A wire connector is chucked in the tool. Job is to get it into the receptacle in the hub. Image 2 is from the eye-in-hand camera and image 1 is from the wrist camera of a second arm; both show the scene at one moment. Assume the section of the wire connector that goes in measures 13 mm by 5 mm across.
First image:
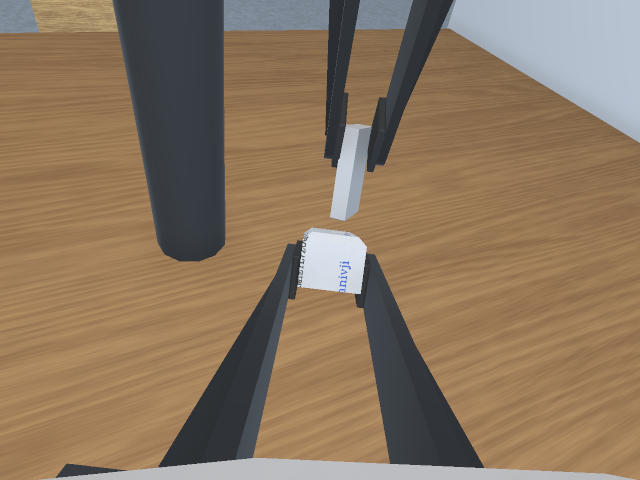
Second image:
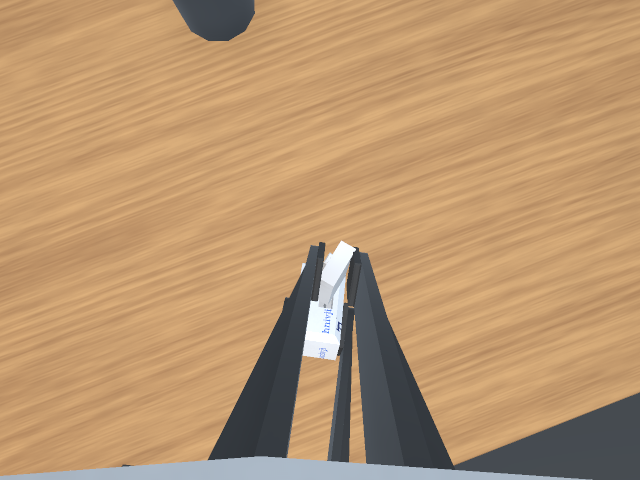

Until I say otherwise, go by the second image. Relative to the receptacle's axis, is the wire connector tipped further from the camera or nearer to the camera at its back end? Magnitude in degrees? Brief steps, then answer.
If it were straight, the wire connector would be seen about 34° from end-on
It's seen about 16° from end-on
Its back end leans 34 - 16 = 18° nearer to the camera, so its tip points further from the camera
Answer: 18 deg nearer
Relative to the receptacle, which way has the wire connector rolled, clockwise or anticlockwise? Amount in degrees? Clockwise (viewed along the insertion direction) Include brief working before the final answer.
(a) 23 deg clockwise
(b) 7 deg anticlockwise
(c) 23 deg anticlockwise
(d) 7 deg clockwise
Across its tip, its midline runs from (324, 284) to (336, 291)
Matched to the receptacle, that would run from (323, 286) to (337, 288)
So it's rolled about 23° clockwise
Answer: a
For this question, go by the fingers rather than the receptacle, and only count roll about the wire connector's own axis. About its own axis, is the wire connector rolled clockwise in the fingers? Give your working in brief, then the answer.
Across its tip, its midline runs from (324, 284) to (336, 291)
Square in the fingers, that would run from (323, 286) to (337, 288)
So it's rolled about 23° clockwise
Answer: yes
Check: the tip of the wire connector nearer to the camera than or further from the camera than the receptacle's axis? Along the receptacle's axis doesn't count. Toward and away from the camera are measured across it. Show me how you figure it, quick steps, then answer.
The second image: tip at (330, 287), receptacle at (327, 293)
The first image: tip at (344, 215), receptacle at (339, 232)
Let g be the gap along the axis, d the offset away from the second image's camera, and s the offset to the right in the second image
s ≈ 0.9 mm
In the second image it looks 2.1 mm out along the axis: 0.54 g + 0.84 d = 2.1
In the first image it looks 5.8 mm out along the axis: 1.0 g + 0.04 d = 5.8
Solving: g = 5.9 mm, d = -1.3 mm
Answer: nearer
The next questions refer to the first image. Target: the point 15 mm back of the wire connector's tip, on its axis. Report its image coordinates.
(351, 169)
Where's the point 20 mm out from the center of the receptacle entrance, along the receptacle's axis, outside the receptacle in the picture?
(347, 171)
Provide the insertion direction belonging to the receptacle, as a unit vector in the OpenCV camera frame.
[-0.12, 0.99, 0.07]
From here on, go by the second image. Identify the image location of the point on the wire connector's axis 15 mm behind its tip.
(333, 275)
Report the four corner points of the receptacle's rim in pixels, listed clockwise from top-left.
(322, 277), (335, 279), (332, 308), (318, 306)
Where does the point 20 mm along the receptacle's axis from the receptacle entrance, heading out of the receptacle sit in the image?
(332, 262)
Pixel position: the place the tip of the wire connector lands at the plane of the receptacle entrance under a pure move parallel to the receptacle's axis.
(328, 296)
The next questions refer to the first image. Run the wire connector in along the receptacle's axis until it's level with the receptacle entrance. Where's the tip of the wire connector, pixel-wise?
(342, 232)
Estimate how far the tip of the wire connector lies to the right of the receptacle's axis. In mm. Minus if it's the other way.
+0.9
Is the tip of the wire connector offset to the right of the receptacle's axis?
yes
